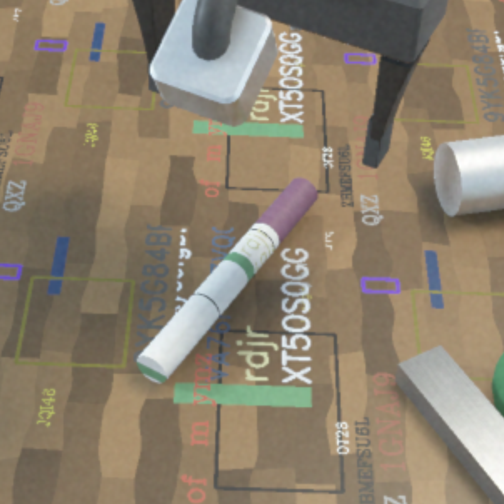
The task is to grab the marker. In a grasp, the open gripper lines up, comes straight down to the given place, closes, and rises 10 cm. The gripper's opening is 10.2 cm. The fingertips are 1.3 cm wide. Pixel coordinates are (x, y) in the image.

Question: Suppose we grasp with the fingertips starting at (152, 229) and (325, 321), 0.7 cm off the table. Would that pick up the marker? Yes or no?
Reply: Yes
